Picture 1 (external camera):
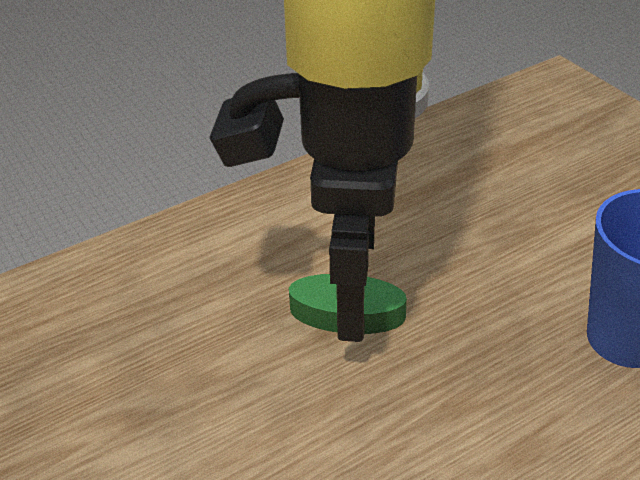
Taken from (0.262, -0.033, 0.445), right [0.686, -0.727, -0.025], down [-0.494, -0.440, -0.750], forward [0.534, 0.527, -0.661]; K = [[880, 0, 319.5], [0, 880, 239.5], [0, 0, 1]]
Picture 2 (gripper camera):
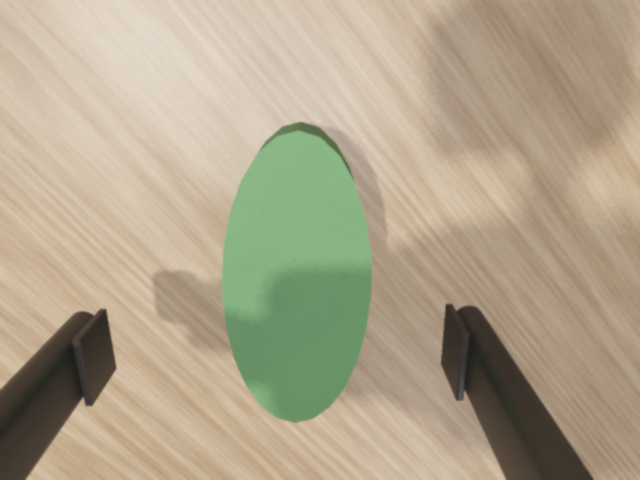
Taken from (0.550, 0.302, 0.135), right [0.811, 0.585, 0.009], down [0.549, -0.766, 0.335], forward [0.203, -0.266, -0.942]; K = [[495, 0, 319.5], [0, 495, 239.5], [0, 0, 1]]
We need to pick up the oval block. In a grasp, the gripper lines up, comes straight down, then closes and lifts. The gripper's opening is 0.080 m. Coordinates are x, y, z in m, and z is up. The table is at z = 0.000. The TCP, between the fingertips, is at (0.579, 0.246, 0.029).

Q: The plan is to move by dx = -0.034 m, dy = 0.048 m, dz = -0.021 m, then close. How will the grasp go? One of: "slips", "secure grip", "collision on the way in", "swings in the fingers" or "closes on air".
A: closes on air

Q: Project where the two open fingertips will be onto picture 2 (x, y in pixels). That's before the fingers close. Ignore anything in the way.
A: (111, 81) and (441, 77)
